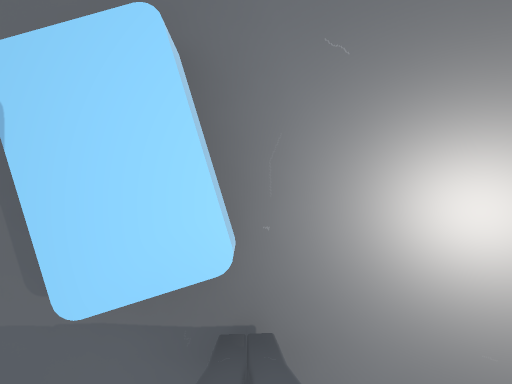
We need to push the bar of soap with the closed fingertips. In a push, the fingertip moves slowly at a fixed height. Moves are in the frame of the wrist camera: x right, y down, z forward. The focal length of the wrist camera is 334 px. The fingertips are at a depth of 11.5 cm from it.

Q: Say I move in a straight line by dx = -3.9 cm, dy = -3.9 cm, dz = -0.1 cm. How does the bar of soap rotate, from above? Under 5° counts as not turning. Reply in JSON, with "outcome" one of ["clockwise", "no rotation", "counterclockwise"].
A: {"outcome": "clockwise"}
